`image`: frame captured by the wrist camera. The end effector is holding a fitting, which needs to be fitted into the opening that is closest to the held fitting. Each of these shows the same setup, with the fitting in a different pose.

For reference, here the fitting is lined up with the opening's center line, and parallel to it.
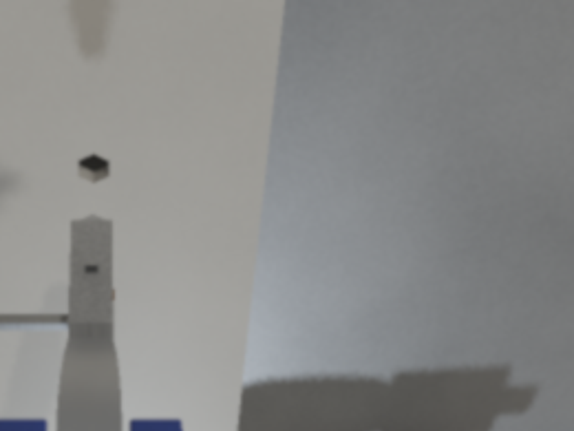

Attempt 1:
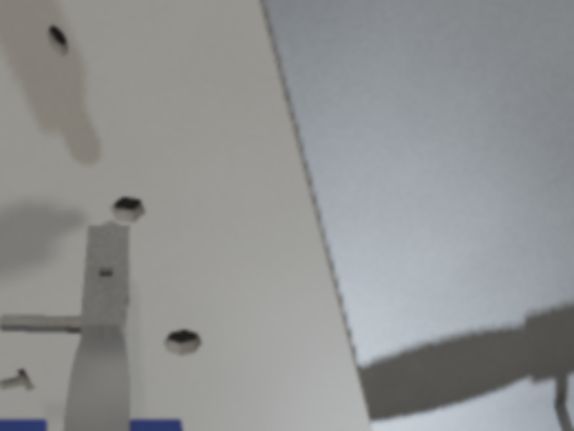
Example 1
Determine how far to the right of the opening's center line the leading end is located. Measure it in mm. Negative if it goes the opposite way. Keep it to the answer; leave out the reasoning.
-2.3
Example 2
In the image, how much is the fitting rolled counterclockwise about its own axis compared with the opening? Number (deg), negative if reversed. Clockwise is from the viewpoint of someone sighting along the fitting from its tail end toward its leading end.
-18
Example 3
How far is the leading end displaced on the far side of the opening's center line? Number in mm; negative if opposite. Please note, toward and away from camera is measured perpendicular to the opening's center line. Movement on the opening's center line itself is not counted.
-1.2

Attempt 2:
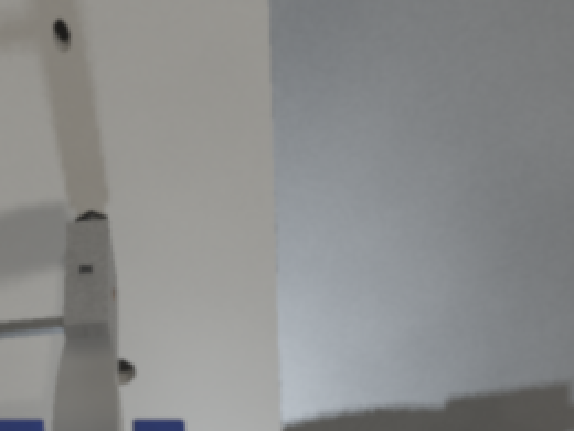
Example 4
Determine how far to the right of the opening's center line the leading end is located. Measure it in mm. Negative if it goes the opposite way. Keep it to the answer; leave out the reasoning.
0.0
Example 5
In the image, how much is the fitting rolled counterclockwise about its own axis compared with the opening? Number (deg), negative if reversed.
0
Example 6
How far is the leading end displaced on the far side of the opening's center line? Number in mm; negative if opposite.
0.0
